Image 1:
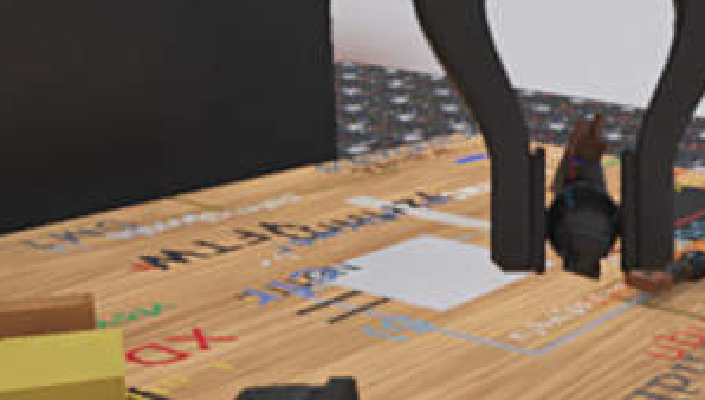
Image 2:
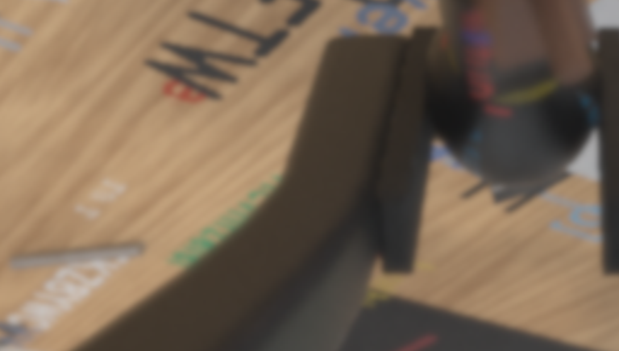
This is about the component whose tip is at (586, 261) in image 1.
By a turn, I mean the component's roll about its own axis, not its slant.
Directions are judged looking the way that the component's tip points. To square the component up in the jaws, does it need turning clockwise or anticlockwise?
clockwise

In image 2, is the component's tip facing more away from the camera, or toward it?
away

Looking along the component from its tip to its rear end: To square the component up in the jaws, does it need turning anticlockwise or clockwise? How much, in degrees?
anticlockwise, 19.4°
